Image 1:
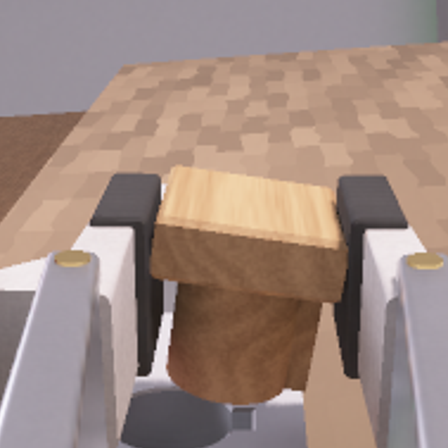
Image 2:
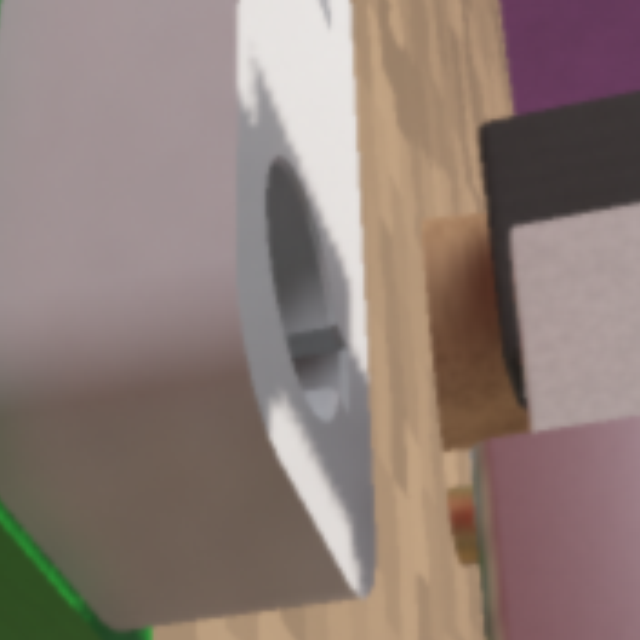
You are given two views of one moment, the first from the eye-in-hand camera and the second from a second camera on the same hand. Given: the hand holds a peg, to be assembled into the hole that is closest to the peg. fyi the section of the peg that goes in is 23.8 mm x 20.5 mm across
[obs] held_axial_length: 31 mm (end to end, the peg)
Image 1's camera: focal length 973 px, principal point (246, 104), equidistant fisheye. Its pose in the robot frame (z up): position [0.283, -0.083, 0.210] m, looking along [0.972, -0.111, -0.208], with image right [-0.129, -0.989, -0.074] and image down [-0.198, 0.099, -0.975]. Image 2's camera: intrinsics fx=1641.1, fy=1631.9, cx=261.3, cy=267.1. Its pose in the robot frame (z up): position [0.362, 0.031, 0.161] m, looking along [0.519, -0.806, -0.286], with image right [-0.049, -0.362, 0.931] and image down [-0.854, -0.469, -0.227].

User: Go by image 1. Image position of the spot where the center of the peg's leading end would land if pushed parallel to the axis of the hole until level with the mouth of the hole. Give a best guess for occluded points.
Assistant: (226, 418)
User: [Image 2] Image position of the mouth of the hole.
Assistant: (304, 288)
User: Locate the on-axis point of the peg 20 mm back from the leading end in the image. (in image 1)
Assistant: (243, 266)
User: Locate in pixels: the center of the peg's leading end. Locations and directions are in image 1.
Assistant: (226, 374)
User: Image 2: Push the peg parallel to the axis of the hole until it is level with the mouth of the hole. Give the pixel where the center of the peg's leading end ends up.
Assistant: (334, 351)
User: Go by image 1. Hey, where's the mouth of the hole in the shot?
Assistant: (170, 417)
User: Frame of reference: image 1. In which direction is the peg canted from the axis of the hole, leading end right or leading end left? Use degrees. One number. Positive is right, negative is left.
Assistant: -8
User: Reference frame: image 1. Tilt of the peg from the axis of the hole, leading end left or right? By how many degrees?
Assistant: 8 degrees left
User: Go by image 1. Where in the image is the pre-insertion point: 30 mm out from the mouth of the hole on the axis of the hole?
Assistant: (166, 257)
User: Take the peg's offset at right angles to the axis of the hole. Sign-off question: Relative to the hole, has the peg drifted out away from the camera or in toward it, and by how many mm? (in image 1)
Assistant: In toward the camera, 1 mm
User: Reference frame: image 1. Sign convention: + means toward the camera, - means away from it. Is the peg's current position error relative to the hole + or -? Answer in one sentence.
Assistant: The error is +.
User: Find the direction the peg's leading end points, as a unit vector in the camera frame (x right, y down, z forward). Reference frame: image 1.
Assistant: [-0.15, 0.97, 0.21]
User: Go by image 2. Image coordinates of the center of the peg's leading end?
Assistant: (432, 334)
